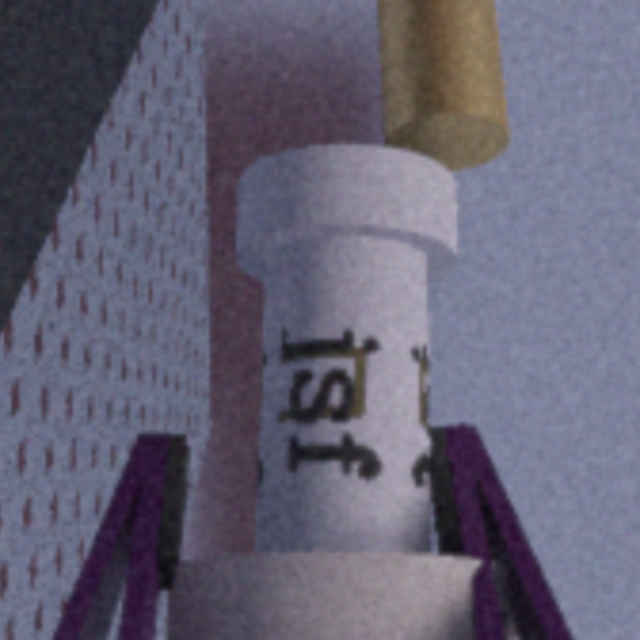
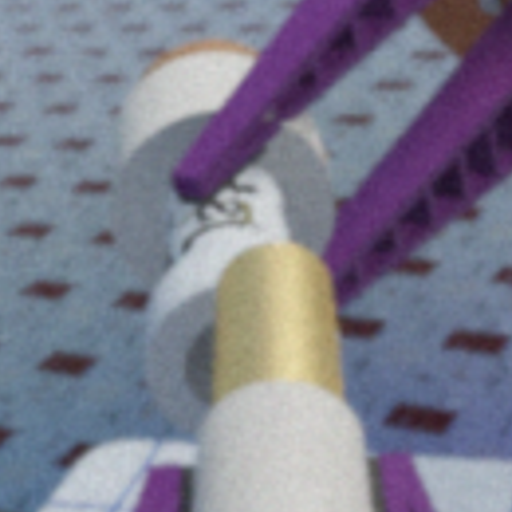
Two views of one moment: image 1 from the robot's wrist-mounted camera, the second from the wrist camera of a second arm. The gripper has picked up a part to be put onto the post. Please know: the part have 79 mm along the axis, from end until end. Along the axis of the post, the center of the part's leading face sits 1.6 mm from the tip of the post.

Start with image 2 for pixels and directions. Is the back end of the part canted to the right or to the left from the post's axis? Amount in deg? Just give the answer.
4.3° left

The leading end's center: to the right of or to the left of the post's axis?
left

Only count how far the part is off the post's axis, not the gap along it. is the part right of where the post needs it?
no

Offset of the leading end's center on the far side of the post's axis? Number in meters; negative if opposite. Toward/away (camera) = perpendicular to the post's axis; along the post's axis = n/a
+0.0108

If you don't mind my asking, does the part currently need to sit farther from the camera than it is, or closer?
closer

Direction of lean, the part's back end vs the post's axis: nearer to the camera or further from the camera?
further

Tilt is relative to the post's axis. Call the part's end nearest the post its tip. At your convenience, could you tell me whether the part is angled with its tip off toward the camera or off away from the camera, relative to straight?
Toward
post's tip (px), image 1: [447, 143]
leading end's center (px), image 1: [347, 184]
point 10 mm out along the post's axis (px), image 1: [454, 236]
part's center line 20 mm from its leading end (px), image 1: [345, 380]
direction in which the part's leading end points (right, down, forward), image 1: [0.01, -0.88, 0.48]
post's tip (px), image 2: [274, 291]
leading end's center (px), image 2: [244, 364]
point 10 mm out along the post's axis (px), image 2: [272, 242]
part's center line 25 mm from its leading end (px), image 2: [229, 255]
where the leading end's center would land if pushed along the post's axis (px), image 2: [244, 373]
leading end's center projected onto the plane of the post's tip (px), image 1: [346, 170]
